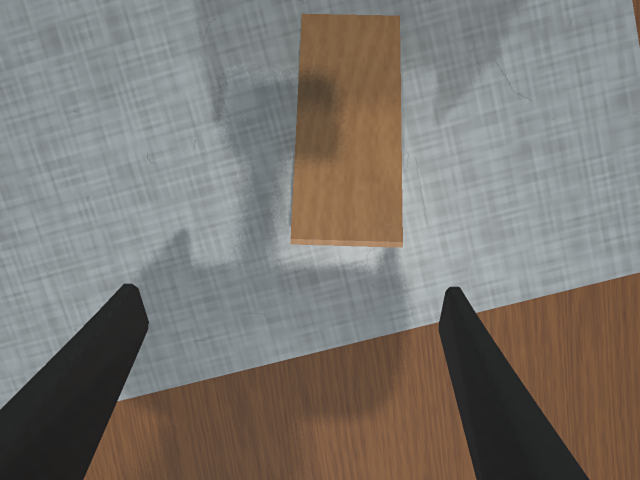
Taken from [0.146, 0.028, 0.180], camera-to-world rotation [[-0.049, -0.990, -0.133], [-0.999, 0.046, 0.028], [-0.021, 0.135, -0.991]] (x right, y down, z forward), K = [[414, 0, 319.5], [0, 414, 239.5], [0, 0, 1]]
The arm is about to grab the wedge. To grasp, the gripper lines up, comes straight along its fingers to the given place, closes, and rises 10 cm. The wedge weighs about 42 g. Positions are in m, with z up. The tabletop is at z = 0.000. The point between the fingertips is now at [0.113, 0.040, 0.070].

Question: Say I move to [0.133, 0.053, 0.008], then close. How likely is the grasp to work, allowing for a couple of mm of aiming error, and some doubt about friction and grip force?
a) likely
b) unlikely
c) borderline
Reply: b

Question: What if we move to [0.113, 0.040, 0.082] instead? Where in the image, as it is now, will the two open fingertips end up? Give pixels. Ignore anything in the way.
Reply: [122, 319] and [455, 322]

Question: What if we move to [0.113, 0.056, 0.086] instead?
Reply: [49, 326] and [390, 330]

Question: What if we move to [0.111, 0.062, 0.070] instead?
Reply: [66, 316] and [361, 319]

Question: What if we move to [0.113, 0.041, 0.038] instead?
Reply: [180, 278] and [412, 280]
